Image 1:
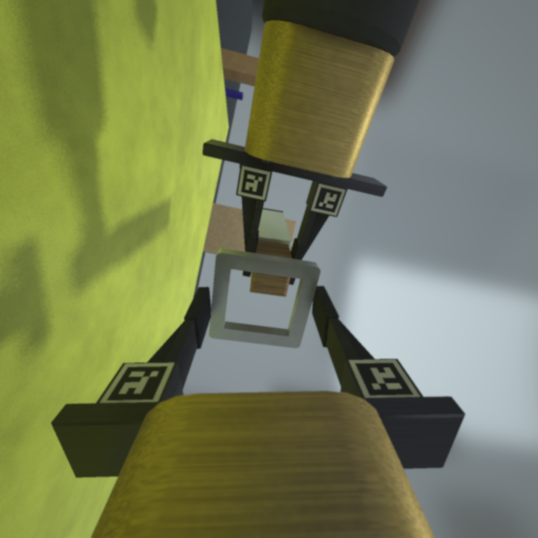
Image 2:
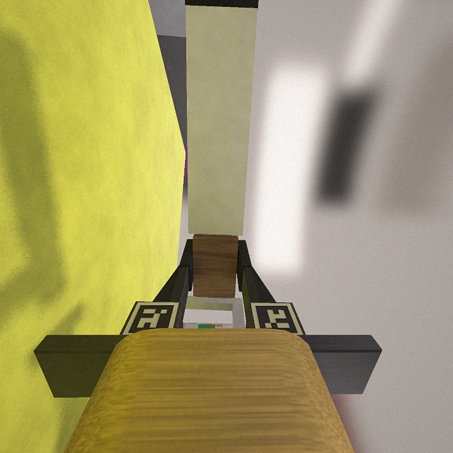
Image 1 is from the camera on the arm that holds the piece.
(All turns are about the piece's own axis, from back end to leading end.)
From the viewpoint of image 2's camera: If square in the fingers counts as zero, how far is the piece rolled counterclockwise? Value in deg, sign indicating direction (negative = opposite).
+9
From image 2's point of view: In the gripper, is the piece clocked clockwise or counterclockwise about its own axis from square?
Counterclockwise
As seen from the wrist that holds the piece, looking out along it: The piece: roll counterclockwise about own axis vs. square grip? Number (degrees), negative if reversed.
-9
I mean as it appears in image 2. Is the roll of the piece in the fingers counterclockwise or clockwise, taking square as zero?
Counterclockwise
